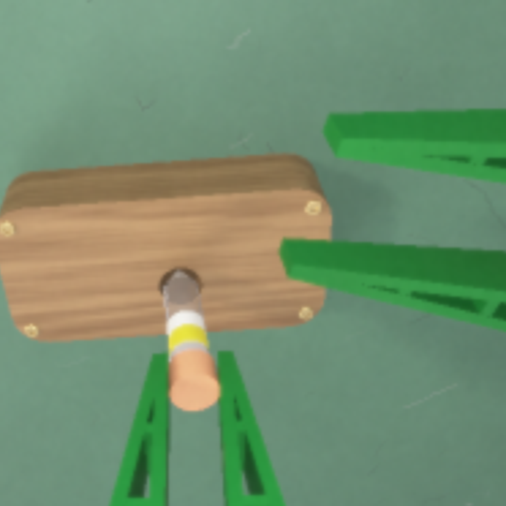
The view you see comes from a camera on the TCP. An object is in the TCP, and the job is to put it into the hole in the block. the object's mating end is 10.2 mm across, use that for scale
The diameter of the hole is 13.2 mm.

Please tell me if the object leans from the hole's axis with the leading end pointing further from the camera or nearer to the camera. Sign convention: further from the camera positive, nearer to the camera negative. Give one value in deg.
-1
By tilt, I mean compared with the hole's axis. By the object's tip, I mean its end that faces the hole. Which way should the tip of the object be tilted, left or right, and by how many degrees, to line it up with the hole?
Right, 3 degrees
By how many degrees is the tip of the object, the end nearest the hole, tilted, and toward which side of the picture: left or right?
3° to the left
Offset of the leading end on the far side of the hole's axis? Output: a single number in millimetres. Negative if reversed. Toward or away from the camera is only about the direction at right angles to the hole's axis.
-4
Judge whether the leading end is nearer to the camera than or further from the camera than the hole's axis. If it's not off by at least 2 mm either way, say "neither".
nearer
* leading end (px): (178, 274)
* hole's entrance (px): (180, 286)
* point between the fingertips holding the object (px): (193, 367)
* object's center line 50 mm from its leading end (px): (193, 383)
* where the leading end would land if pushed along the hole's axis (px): (178, 273)
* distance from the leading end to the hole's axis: 4 mm
